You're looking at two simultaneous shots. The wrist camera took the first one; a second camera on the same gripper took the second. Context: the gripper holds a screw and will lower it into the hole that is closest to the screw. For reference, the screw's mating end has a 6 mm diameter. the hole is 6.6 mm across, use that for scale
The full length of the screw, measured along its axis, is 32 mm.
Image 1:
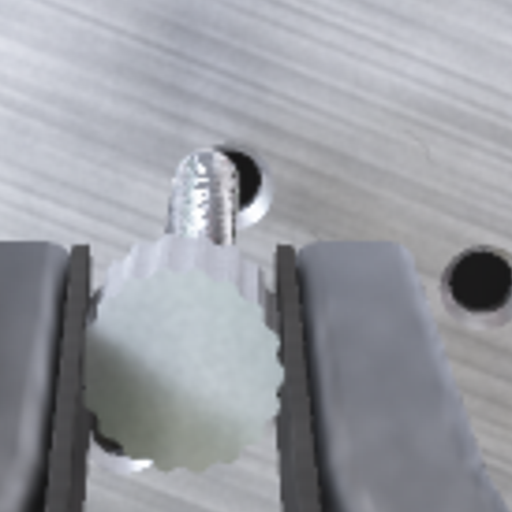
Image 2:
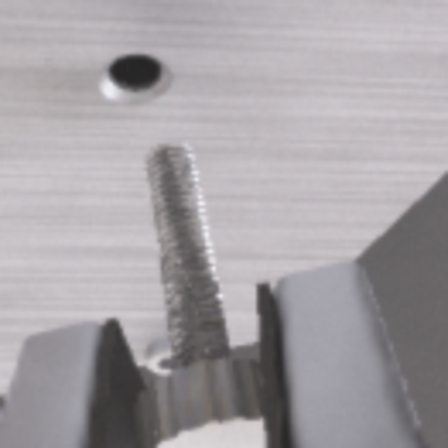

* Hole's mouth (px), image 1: [229, 186]
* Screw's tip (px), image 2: [169, 156]
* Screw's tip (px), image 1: [207, 179]
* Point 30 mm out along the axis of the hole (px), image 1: [248, 372]
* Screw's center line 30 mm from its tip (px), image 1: [182, 353]
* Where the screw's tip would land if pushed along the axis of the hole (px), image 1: [204, 140]
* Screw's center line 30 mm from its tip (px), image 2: [214, 431]
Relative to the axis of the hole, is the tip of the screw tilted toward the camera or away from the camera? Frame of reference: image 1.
Away
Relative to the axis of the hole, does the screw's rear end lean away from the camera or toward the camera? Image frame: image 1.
Toward
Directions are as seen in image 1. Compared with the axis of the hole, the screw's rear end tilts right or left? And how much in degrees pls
Left, 5 deg
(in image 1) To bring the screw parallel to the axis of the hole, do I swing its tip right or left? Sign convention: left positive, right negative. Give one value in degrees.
5
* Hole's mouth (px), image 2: [135, 79]
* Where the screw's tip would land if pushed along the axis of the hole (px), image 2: [167, 99]
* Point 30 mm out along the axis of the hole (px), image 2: [137, 321]
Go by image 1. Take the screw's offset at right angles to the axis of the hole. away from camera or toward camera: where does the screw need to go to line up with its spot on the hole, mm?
away from camera, 5.0 mm
